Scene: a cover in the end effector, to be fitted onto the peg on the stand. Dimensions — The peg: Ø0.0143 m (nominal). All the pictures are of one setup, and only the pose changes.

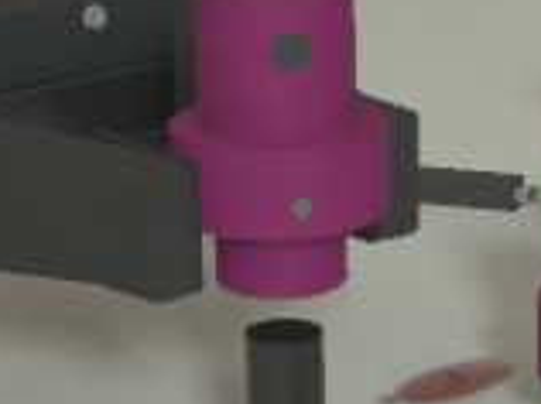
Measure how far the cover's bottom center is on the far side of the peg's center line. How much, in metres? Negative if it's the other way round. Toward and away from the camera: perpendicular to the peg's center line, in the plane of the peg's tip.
0.0000
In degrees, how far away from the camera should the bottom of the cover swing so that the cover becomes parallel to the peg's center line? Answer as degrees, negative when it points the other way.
0

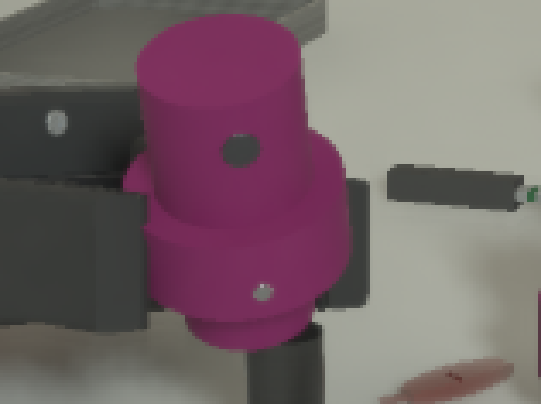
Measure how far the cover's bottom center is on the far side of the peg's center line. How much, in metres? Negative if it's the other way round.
0.0004
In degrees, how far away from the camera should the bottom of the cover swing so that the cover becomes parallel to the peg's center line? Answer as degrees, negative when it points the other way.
-20

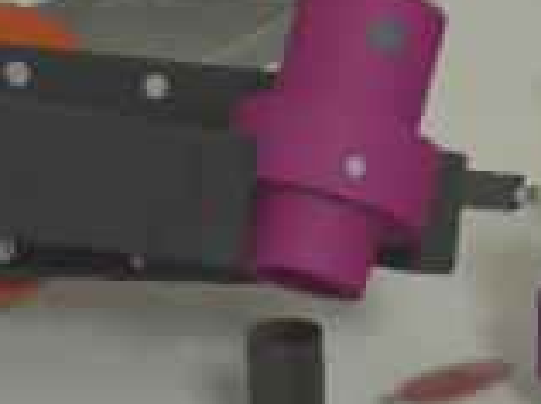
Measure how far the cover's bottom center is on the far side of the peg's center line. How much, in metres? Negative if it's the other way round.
0.0046
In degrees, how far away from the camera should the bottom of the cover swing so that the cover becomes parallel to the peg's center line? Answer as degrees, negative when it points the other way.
29

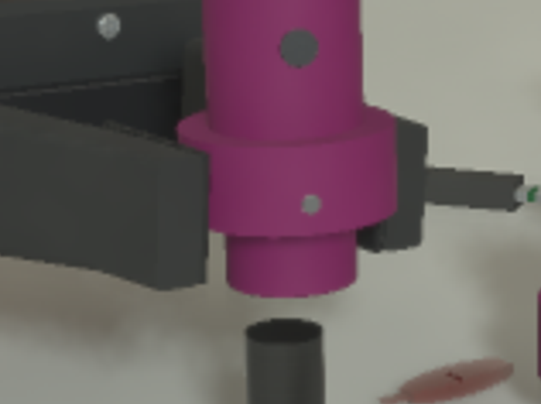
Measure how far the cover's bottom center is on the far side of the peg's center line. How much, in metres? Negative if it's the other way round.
0.0030
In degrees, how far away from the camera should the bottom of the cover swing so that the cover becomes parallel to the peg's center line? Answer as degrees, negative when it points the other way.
2

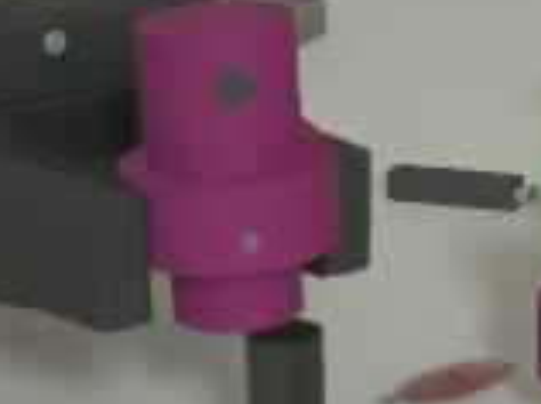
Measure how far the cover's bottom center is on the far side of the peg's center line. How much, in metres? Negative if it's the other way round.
0.0013
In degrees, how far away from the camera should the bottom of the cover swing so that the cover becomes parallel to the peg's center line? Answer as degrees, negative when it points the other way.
0

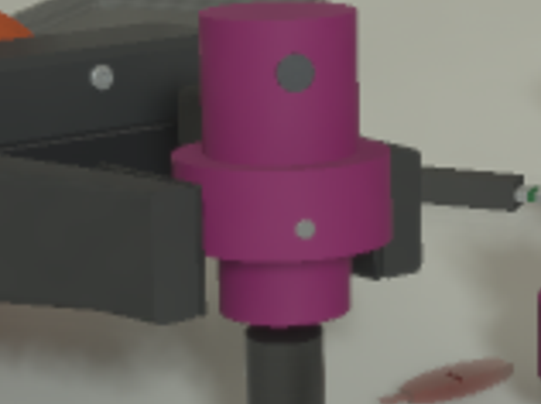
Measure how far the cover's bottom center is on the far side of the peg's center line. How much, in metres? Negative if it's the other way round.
-0.0005
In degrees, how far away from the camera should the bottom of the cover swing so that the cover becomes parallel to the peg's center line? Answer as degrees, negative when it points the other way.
5

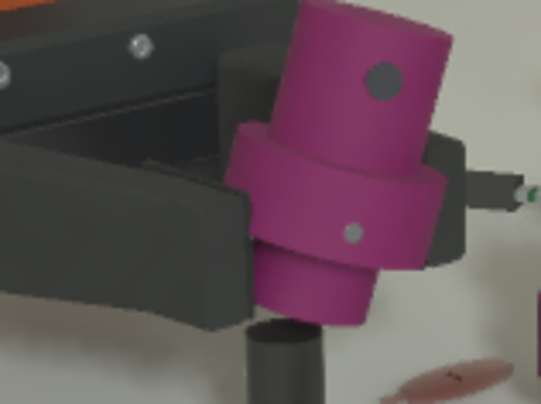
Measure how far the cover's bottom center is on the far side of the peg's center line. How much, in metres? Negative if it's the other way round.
0.0029
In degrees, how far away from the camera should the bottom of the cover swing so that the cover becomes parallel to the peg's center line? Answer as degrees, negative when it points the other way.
6

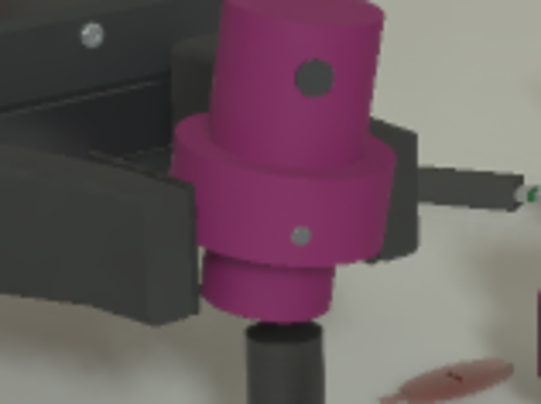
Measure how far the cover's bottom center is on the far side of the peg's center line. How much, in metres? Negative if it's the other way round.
-0.0037
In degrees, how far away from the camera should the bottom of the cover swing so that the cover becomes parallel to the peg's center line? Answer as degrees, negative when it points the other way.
-1
